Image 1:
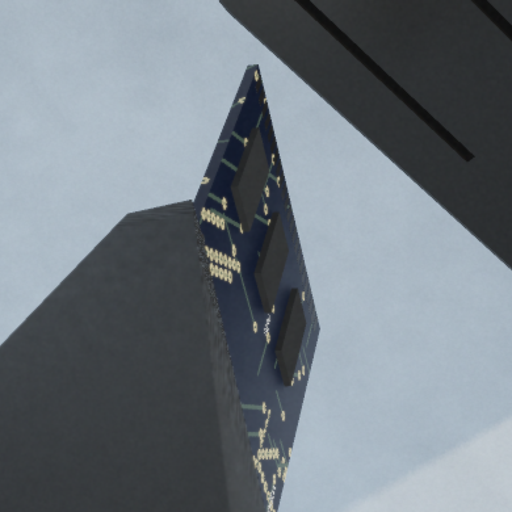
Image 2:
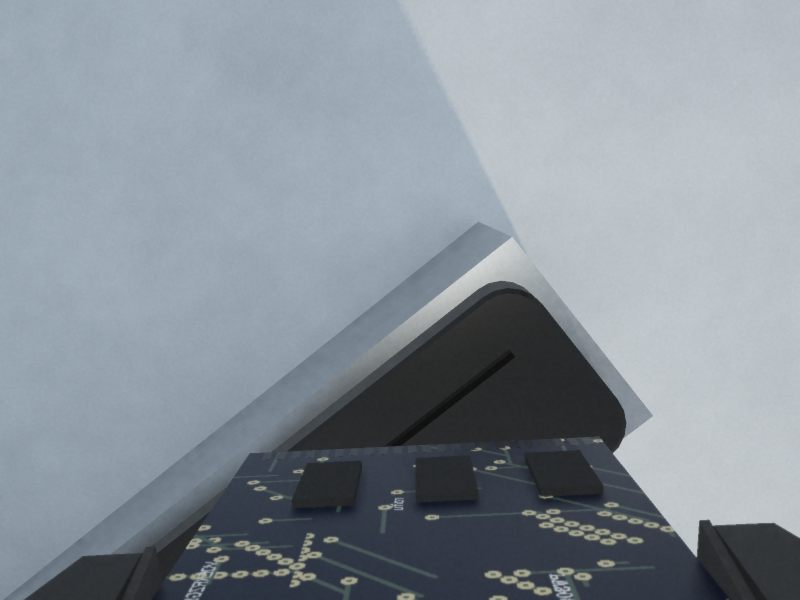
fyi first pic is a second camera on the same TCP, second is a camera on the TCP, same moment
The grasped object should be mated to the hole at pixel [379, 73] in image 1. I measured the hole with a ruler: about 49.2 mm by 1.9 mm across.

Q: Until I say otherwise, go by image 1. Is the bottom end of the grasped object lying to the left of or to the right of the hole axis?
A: Left

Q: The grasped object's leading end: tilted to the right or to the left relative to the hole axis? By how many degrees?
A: Right, 1°

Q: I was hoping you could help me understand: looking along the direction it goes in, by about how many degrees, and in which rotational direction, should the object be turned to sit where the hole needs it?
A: 36° counterclockwise

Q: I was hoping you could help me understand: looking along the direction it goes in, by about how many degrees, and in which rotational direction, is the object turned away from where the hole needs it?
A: 36° clockwise

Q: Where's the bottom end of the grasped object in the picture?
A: (287, 207)

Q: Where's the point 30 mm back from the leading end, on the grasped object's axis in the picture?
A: (250, 332)

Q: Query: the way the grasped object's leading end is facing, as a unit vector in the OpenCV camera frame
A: [0.22, -0.68, 0.70]

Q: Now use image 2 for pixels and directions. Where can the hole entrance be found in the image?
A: (410, 432)

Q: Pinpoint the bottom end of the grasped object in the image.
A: (423, 450)

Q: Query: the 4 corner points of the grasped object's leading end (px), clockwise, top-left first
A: (253, 452), (595, 436), (595, 447), (254, 463)

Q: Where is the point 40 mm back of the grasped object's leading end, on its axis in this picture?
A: (428, 563)

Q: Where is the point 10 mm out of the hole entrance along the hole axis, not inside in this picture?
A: (409, 446)

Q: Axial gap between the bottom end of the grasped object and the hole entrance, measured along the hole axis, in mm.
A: 45 mm

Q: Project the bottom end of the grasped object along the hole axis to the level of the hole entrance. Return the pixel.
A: (423, 383)

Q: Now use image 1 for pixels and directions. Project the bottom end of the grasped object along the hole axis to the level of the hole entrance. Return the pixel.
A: (325, 64)

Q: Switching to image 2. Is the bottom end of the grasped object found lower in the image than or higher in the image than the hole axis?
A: Higher
